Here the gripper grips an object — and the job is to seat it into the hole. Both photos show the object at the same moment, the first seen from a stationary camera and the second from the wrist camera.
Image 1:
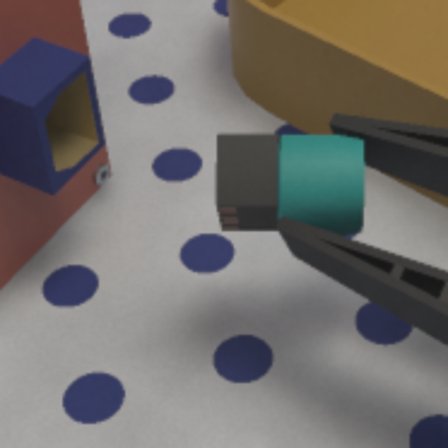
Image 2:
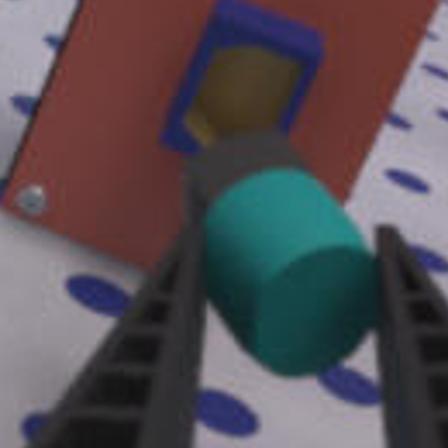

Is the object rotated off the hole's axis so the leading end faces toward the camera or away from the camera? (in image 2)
toward

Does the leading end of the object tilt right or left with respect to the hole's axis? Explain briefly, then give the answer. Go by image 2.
Leading end at [226, 195]
30 mm back along its center line: [317, 312]
If it were straight, that would be at [215, 285]
The difference has a component of 106.0 px right
At about 7.8 px/mm, that's 106.0 / 7.8 = 13.6 mm
Its tail end leans asin(13.6 / 30) = 27° that way, so its leading end points left
Final answer: left

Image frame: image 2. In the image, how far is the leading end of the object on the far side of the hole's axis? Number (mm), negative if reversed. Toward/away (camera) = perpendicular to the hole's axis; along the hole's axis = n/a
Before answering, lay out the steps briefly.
Image 2: leading end at [226, 195], hole at [240, 102]
Image 1: leading end at [219, 186], hole at [71, 126]
Let g be the gap along the axis, d the offset away from image 2's camera, and s the offset to the right in image 2
s ≈ -0.3 mm
In image 2 it looks 14.1 mm out along the axis: 0.33 g + 0.94 d = 14.1
In image 1 it looks 33.6 mm out along the axis: 0.84 g + 0.5 d + 0.23 s = 33.6
Solving: g = 39.4 mm, d = 1.2 mm
Final answer: +1.2

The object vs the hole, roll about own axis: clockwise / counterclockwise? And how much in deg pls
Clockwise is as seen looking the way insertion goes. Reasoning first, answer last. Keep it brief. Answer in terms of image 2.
Across its leading end, its midline runs from [179, 205] to [272, 185]
Matched to the hole, that would run from [183, 188] to [268, 202]
So it's rolled about 23° counterclockwise
Final answer: counterclockwise, 23°
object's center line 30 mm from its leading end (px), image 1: [360, 186]
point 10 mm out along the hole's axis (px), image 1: [107, 140]
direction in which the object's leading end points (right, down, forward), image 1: [-1.00, 0.00, 0.02]
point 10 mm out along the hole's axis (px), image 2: [237, 122]
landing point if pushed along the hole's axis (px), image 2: [237, 107]
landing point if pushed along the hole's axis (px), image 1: [72, 130]

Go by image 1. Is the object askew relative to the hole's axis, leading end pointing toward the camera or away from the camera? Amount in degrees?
toward, 20°

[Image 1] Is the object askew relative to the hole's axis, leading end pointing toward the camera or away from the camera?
toward
